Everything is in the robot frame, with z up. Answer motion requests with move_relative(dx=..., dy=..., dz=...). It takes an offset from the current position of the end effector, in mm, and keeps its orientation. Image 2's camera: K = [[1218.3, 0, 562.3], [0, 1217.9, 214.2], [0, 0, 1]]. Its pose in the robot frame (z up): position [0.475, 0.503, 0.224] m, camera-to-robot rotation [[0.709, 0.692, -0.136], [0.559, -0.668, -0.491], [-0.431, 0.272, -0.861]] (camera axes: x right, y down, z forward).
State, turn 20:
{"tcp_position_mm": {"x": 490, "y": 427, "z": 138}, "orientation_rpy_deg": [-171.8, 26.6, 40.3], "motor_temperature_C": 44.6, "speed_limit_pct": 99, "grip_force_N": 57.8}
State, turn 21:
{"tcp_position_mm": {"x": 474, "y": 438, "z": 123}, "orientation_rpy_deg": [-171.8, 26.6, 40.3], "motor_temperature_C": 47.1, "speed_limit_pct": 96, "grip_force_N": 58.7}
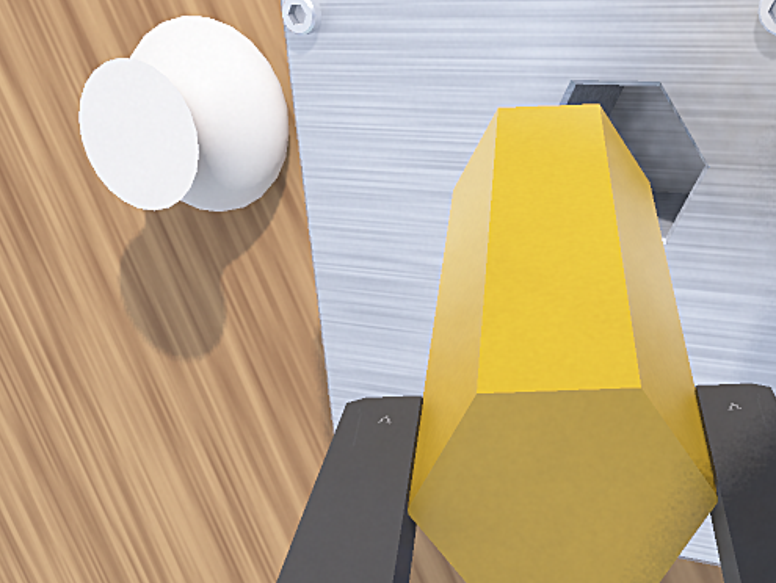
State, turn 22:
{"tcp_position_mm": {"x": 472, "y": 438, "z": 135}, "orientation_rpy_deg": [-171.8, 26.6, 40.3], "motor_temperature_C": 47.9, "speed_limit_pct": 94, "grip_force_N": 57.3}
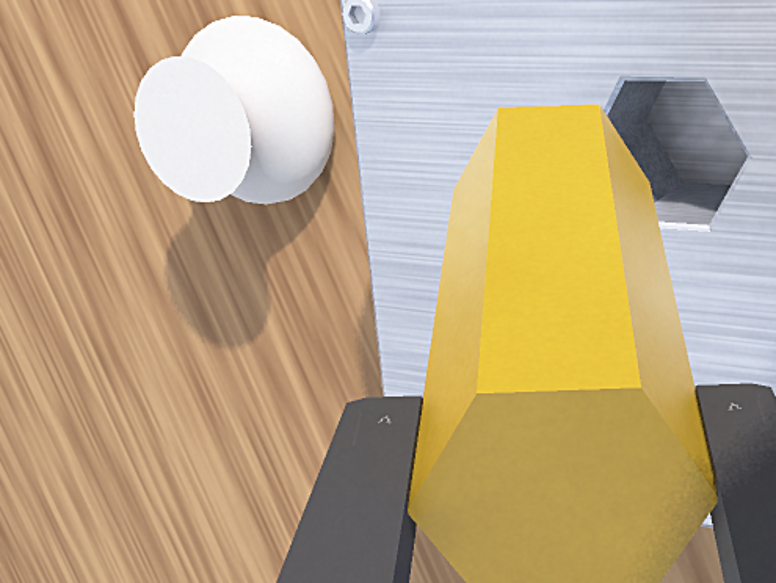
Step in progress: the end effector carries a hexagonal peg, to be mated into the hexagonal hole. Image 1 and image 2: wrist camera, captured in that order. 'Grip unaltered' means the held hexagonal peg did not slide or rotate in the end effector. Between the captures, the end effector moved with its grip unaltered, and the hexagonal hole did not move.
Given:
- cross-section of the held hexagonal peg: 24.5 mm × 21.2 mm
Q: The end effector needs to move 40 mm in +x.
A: move_relative(dx=40, dy=0, dz=0)
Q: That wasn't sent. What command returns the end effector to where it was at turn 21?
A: move_relative(dx=2, dy=0, dz=-12)
